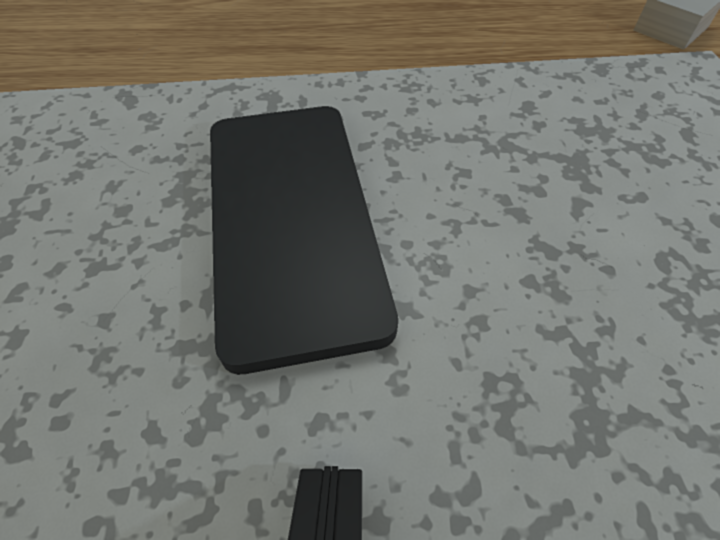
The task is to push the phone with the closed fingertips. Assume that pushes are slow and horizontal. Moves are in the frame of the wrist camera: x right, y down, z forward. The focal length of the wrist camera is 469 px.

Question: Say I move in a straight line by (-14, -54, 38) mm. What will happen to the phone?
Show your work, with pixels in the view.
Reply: The push goes from (331, 479) to (302, 298).
In the view, it goes mostly up.
The center of mass is at (290, 215).
The push's line passes through the center of mass.
Pushing up, through the center of mass, slides it with almost no turn.
Answer: It slides along with almost no turn.
